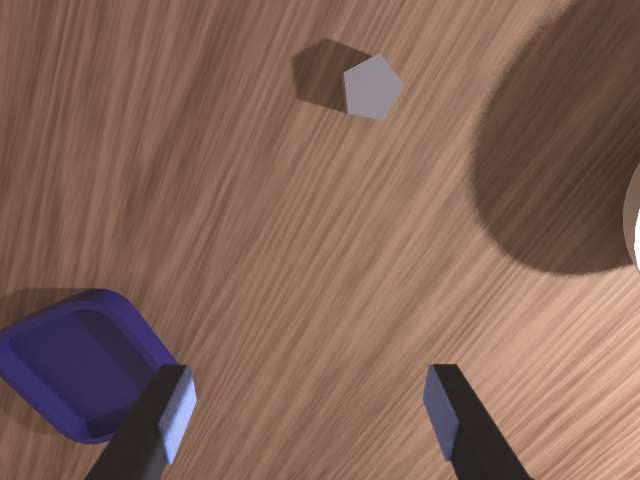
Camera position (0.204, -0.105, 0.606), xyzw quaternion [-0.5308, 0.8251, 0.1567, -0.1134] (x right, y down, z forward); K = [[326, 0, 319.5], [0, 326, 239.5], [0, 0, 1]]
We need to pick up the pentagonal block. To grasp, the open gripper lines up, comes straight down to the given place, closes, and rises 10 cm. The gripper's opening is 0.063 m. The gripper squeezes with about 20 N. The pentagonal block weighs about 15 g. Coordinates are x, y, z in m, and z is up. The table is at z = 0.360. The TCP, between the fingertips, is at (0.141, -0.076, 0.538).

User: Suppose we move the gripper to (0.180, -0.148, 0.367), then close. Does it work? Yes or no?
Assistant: Yes

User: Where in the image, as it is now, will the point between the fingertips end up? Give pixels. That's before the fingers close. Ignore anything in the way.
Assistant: (384, 113)

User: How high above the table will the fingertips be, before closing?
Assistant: 0.007 m

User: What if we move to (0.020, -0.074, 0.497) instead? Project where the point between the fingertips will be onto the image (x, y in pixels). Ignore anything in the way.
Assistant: (406, 479)

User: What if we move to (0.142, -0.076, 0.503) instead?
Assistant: (310, 305)

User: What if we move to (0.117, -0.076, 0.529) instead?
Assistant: (342, 410)

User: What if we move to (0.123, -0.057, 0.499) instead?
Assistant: (289, 352)

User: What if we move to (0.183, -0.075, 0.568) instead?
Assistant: (182, 341)

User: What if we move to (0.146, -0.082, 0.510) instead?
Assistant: (322, 301)
